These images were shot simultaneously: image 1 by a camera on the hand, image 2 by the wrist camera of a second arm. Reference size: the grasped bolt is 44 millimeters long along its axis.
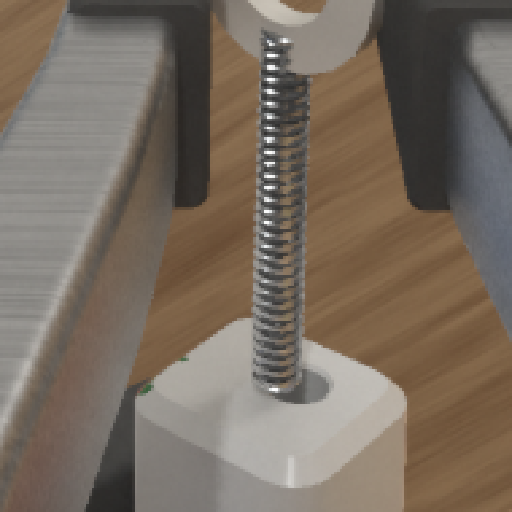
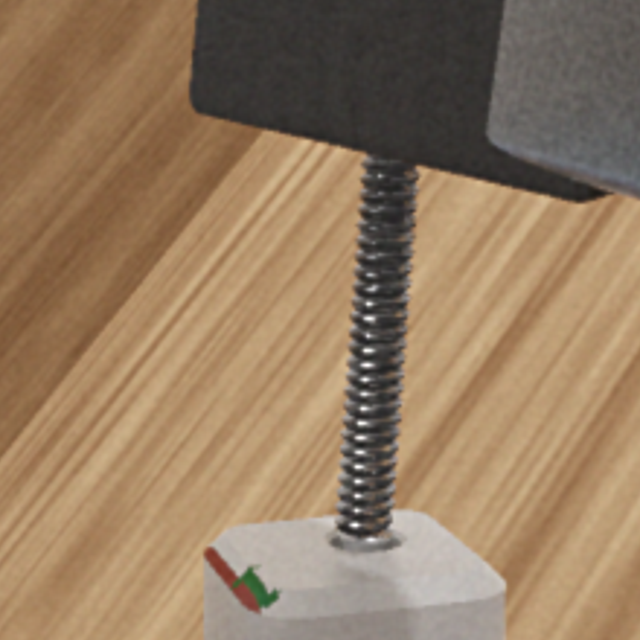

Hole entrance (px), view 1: (297, 382)
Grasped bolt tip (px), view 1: (275, 378)
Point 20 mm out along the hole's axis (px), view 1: (302, 144)
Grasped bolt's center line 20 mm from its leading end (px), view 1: (282, 149)
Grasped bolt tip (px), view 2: (362, 535)
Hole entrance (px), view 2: (365, 538)
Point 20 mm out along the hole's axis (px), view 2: (367, 247)
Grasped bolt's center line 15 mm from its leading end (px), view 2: (379, 317)
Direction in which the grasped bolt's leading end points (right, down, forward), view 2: [-0.05, 0.95, 0.29]
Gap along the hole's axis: 0.1 cm
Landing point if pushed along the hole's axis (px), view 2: (362, 548)
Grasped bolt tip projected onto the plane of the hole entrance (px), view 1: (275, 389)

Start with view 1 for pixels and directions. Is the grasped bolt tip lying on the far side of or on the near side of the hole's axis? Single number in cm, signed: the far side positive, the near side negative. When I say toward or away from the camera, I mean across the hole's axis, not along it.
-0.1

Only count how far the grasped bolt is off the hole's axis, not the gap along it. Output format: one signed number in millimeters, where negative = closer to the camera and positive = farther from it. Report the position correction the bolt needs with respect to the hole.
1

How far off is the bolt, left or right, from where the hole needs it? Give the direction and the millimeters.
2 mm left

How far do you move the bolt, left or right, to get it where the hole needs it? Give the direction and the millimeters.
2 mm right

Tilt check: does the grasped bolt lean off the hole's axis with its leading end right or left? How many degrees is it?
Left, 1°

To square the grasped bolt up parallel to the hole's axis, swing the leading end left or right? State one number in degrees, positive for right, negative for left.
+1

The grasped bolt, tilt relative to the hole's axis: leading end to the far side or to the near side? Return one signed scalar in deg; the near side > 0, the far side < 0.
-4

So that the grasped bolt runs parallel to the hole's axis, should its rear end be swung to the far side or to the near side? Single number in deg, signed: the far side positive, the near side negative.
+4

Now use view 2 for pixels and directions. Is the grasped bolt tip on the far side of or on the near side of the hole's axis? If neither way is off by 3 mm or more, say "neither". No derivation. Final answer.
neither

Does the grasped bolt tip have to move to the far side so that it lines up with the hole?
Yes
